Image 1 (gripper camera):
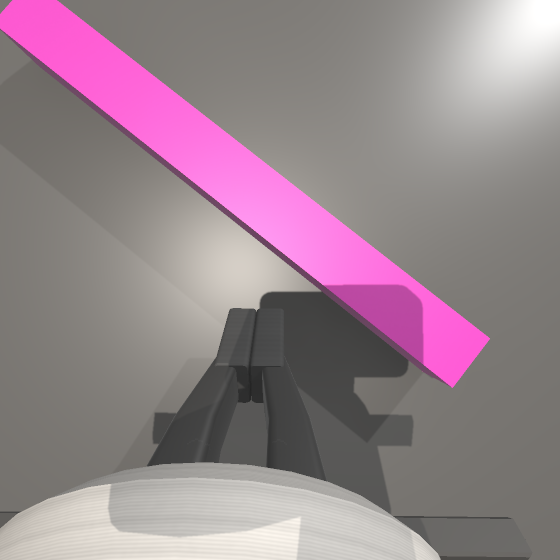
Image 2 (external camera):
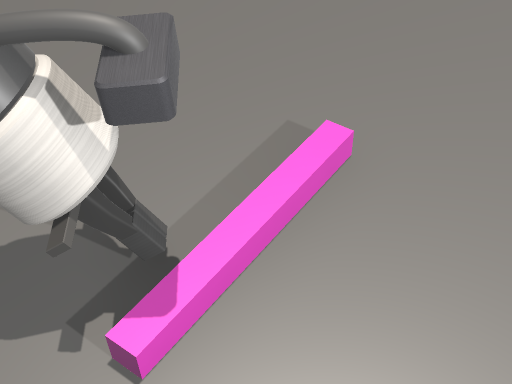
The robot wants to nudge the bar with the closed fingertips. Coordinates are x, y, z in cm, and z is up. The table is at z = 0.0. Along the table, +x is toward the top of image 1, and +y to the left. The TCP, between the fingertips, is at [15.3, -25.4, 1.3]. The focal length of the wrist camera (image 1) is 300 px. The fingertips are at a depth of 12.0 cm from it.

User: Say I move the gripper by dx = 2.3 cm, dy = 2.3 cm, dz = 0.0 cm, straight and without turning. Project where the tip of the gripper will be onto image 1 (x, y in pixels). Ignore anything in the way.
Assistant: [201, 268]

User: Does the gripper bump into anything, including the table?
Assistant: No.
